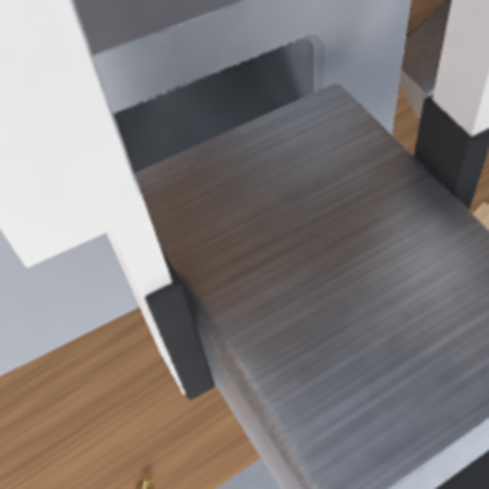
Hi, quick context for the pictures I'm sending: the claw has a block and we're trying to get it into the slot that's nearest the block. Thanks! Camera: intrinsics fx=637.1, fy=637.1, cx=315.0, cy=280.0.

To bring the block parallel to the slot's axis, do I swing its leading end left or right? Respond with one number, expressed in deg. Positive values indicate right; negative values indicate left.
1
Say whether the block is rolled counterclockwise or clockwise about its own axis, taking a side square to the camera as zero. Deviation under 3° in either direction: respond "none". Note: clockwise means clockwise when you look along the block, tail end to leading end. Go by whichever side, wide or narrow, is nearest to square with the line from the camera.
Clockwise
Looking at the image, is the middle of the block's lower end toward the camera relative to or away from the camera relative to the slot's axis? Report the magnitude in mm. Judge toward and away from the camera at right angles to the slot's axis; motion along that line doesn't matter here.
Toward, 1.3 mm
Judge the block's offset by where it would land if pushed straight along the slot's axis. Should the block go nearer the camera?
No
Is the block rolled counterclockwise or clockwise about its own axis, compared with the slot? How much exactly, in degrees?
0°
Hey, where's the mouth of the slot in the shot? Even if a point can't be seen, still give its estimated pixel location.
(217, 136)
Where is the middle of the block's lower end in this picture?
(240, 178)
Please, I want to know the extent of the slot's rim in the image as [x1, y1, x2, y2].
[84, 38, 317, 227]
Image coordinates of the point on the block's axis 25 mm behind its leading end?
(298, 251)
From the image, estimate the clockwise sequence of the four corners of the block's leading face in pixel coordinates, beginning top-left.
(108, 184), (343, 79), (338, 174), (144, 272)
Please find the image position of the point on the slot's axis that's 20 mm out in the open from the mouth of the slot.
(256, 188)
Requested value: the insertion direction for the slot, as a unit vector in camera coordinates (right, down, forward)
[-0.54, -0.71, 0.46]
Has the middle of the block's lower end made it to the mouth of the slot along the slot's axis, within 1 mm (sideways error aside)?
No
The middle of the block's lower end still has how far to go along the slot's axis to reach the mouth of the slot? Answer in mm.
16.0 mm
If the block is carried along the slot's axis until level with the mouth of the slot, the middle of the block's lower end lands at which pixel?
(209, 137)
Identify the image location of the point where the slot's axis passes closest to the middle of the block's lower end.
(248, 177)
